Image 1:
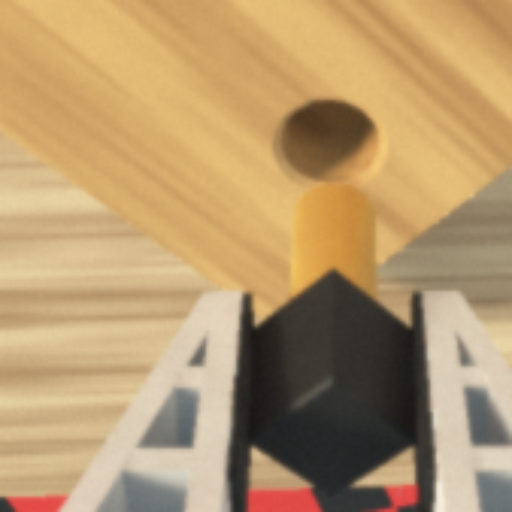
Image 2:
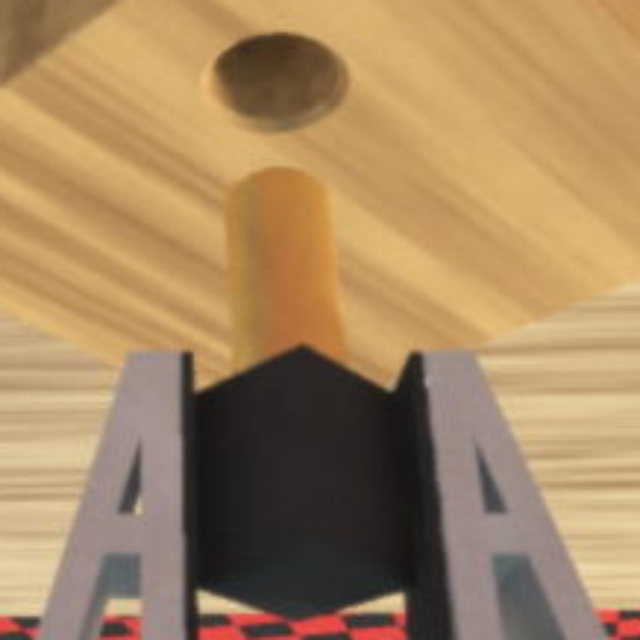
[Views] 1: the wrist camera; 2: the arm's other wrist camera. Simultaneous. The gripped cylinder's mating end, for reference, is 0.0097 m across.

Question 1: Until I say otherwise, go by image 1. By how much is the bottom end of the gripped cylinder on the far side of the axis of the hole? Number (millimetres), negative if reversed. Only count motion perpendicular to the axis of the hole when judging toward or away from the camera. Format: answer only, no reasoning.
0.0
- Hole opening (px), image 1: (330, 147)
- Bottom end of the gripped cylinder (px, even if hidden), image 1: (334, 209)
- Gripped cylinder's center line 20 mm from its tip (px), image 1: (333, 322)
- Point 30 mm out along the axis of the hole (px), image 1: (330, 306)
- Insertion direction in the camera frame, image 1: [-0.02, -0.70, 0.71]
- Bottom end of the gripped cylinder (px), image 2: (275, 190)
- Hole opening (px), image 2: (274, 85)
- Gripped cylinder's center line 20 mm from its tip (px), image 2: (291, 383)
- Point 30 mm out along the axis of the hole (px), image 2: (293, 355)
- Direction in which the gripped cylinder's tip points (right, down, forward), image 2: [-0.01, -0.85, 0.53]
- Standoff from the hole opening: 12.7 mm
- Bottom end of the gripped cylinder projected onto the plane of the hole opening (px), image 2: (268, 85)
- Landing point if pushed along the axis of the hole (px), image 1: (334, 147)
